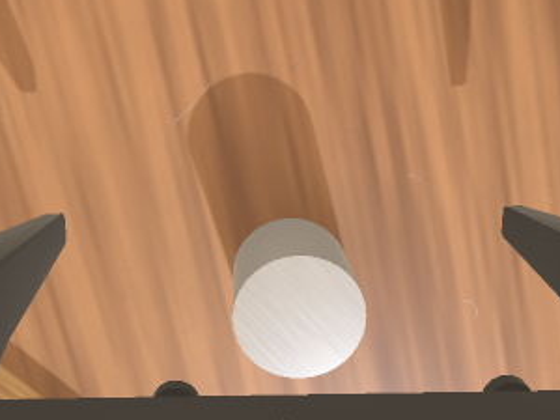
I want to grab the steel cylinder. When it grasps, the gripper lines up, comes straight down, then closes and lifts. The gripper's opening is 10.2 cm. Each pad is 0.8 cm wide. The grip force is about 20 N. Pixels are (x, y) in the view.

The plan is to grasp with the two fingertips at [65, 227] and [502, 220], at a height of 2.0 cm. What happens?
The fingers miss it, and close on air.
